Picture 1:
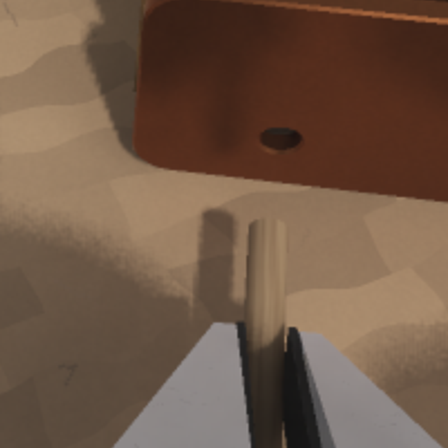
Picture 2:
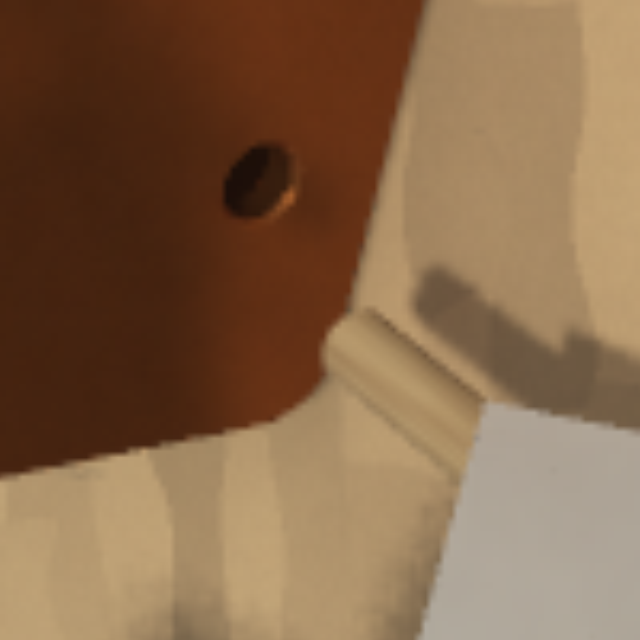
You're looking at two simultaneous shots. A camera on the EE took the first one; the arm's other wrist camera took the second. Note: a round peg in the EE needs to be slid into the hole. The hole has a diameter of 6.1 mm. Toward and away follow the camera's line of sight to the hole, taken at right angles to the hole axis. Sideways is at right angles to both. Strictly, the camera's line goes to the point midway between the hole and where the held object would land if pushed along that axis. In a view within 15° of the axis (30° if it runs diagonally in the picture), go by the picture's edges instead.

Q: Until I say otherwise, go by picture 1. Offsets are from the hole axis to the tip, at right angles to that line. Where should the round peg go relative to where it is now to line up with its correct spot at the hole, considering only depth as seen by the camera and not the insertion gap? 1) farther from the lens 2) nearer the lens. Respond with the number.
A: 1
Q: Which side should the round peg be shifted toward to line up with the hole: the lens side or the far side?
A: the far side
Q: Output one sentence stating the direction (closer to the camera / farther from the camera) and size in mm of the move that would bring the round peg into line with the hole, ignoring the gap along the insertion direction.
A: Move it 6 mm farther from the camera.
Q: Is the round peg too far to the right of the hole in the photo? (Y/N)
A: N
